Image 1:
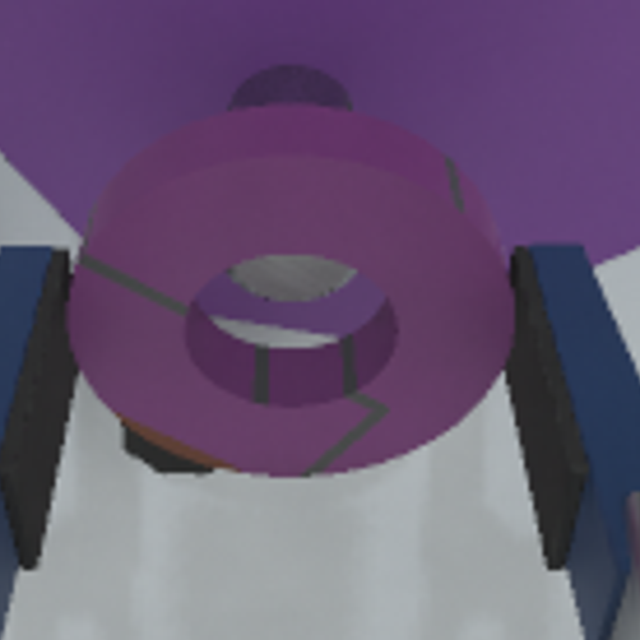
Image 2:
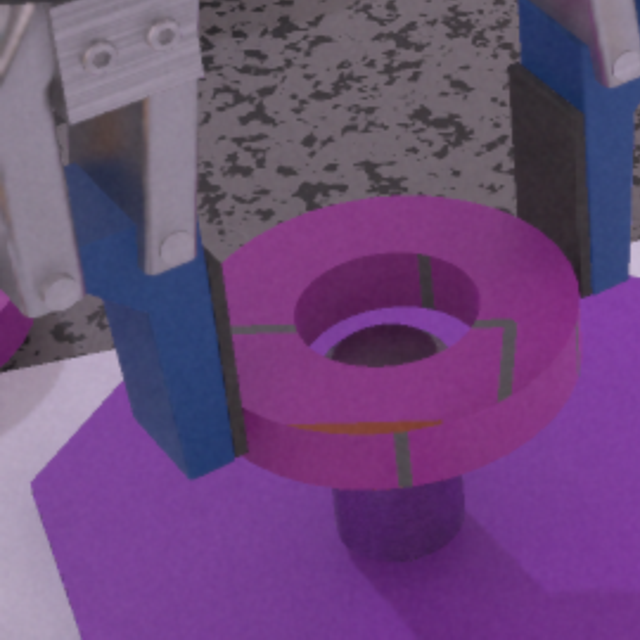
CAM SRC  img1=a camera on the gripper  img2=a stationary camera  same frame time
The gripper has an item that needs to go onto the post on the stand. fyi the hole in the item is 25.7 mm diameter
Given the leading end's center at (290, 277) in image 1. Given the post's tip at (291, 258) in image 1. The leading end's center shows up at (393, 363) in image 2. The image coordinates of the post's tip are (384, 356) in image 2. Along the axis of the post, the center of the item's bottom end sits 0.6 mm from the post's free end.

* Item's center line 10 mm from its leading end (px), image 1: (290, 334)
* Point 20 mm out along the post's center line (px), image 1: (292, 378)
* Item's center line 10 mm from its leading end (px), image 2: (387, 308)
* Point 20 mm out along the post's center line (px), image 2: (373, 245)
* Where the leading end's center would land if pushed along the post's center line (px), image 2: (393, 366)
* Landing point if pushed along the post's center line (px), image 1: (290, 274)

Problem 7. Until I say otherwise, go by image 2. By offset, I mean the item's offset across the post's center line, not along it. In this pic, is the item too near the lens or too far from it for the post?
Too near

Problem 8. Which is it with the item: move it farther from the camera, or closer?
Move it farther from the camera, 3 mm.

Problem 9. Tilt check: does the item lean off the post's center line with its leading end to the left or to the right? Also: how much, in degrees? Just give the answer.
0 deg

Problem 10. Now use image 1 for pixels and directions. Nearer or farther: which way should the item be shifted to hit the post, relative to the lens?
Nearer

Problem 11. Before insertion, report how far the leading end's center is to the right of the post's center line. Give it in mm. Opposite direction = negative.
0
